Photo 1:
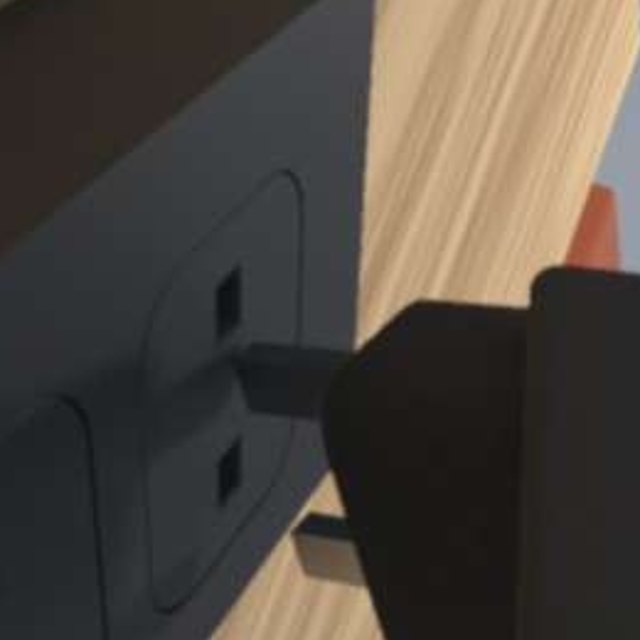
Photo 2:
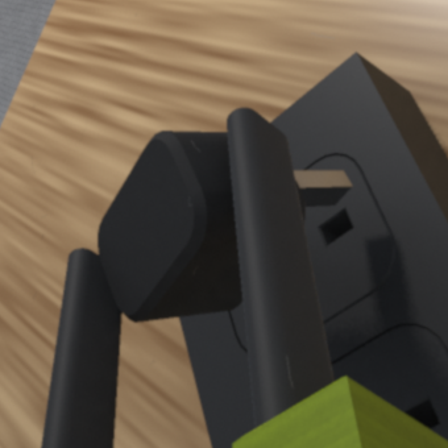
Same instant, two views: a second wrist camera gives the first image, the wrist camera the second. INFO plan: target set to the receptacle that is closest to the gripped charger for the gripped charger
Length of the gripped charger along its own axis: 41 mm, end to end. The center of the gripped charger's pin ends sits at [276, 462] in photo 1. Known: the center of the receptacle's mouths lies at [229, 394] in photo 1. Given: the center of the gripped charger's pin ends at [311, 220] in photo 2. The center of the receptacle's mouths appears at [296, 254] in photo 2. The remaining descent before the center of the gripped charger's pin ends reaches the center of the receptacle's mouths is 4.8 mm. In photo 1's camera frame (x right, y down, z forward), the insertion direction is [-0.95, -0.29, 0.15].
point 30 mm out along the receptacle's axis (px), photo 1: [498, 477]
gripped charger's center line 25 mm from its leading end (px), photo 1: [472, 492]
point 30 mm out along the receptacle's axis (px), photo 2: [201, 215]
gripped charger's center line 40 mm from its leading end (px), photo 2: [147, 229]
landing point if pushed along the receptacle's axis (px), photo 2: [324, 226]
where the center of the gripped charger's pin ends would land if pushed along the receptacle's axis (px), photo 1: [236, 450]

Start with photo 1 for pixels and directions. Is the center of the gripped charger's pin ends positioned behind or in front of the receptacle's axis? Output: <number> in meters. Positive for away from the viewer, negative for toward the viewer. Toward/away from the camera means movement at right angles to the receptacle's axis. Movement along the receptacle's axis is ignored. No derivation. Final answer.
0.0071

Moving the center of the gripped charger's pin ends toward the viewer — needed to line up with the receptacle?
yes

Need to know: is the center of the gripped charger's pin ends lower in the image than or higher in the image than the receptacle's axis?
lower

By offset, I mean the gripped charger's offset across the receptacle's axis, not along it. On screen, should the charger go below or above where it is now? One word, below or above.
above

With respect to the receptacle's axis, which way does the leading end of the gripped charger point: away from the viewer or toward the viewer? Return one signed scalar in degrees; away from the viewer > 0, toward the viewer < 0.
20

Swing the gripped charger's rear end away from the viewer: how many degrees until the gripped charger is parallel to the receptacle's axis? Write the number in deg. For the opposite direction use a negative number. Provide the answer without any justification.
20

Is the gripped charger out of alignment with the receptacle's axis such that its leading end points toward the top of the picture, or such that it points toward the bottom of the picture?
down

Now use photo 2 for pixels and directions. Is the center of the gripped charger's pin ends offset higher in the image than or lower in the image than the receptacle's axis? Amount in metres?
higher, 0.0080 m
